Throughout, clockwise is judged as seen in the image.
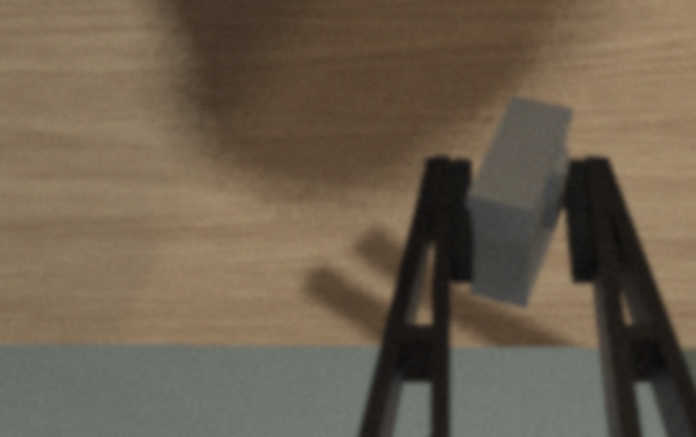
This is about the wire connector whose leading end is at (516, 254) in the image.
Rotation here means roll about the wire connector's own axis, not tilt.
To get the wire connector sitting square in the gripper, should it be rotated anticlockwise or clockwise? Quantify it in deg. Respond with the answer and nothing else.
anticlockwise, 18.6°
